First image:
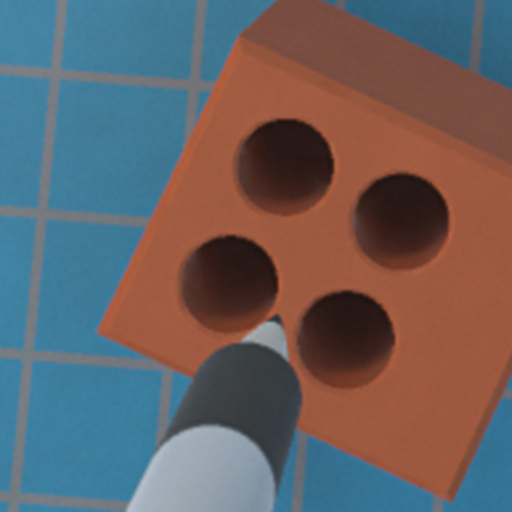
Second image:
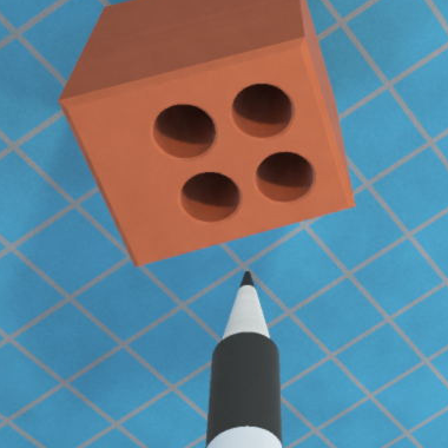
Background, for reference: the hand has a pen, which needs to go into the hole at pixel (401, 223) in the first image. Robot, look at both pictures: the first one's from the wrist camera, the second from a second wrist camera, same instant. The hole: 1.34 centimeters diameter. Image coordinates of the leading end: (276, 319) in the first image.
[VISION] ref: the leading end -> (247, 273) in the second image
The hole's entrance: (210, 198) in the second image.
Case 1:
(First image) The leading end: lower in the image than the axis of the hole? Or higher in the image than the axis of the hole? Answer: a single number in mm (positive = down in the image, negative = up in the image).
-0.1
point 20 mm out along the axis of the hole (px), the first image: (394, 263)
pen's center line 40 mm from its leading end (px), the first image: (219, 465)
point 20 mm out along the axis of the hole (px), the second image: (205, 245)
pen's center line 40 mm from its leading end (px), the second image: (244, 427)
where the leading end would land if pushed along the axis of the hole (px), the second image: (249, 168)
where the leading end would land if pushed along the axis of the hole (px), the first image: (314, 222)
